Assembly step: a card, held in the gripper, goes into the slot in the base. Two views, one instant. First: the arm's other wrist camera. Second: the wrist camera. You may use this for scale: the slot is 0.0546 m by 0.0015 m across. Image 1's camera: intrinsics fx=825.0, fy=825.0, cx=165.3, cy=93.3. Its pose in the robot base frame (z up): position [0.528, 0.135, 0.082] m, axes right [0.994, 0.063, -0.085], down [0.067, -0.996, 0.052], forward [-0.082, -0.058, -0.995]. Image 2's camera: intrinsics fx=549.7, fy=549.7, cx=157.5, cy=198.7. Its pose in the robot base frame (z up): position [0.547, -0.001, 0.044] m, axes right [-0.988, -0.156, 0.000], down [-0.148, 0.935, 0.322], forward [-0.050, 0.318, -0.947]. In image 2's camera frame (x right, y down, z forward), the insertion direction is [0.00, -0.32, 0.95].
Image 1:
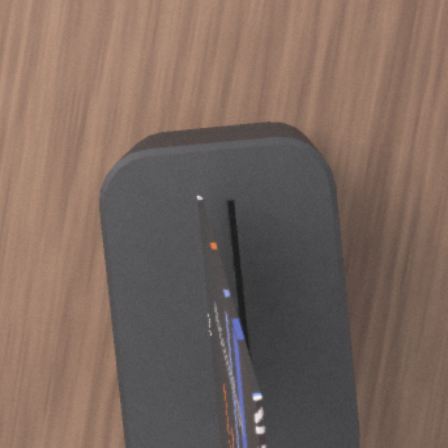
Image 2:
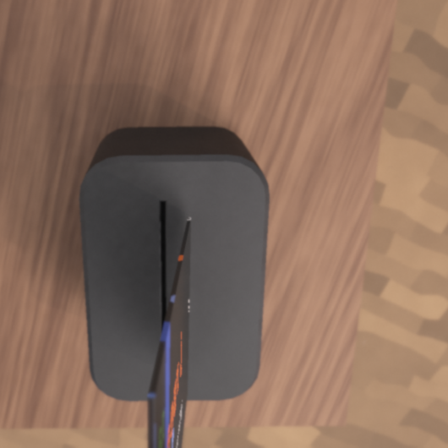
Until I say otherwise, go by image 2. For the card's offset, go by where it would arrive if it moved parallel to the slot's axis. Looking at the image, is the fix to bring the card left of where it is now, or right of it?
The fix is to bring it left.

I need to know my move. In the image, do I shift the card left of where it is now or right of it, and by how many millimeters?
Left of it, 6.6 mm

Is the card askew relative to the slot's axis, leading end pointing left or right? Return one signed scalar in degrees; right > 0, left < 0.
6

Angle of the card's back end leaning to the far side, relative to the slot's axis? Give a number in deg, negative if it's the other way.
-6

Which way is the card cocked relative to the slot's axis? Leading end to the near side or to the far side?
Far side

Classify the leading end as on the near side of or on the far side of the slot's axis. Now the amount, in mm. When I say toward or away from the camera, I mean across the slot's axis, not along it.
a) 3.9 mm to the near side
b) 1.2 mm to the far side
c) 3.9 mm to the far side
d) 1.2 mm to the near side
c

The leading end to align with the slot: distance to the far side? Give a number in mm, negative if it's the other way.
-3.9
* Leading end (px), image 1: (210, 315)
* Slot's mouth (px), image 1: (243, 322)
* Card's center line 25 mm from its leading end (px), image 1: (222, 369)
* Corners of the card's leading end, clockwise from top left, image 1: (197, 202), (201, 201), (222, 424), (218, 425)
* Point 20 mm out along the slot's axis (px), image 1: (244, 355)
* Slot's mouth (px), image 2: (163, 289)
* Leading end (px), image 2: (187, 308)
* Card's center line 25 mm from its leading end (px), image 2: (181, 351)
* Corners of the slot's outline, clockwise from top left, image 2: (160, 204), (165, 204), (166, 366), (161, 366)
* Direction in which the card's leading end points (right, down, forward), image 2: [0.11, -0.23, 0.97]
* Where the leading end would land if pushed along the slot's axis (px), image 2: (186, 300)
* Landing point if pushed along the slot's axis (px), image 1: (211, 309)

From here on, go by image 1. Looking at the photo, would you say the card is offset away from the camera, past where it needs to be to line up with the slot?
No

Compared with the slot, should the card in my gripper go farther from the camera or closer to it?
It should go farther from the camera.
